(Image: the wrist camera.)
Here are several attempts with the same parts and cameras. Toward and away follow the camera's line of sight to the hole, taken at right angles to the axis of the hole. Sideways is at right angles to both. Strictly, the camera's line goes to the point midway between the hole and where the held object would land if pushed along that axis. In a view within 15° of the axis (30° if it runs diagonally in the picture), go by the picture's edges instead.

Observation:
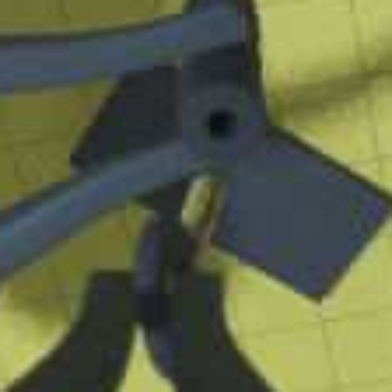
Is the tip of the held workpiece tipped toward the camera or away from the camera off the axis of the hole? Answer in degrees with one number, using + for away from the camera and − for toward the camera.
1

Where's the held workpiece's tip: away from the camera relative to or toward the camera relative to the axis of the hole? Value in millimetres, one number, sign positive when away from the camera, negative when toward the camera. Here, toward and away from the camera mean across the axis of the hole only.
0.7

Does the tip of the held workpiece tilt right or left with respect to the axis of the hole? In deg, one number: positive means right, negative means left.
9

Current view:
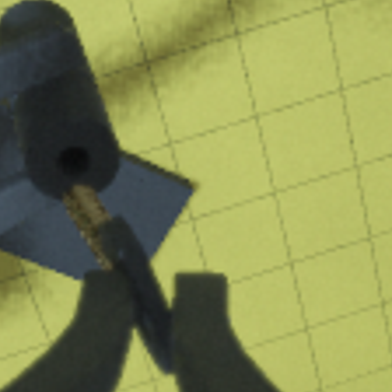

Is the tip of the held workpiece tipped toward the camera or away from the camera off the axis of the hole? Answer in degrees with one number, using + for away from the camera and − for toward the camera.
3

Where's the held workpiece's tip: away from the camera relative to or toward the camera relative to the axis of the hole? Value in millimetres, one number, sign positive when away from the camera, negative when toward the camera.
3.4

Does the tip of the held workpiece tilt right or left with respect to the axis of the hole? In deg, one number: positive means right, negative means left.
-8

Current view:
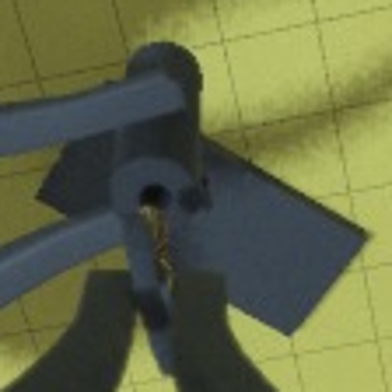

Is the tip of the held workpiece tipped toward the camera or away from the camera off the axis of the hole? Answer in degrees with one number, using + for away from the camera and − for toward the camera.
13

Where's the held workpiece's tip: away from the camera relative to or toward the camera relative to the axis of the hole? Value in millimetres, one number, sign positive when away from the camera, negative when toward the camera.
-1.8

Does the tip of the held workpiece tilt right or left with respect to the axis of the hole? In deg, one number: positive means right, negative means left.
-2

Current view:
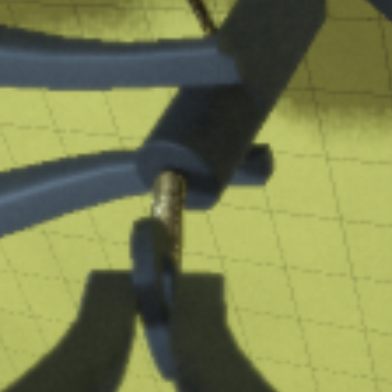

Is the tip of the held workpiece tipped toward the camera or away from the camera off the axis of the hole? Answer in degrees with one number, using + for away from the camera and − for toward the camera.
27

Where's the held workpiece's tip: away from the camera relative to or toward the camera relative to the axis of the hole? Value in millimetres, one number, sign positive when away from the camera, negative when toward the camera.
-1.0

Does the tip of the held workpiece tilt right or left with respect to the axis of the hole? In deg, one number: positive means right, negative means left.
-14
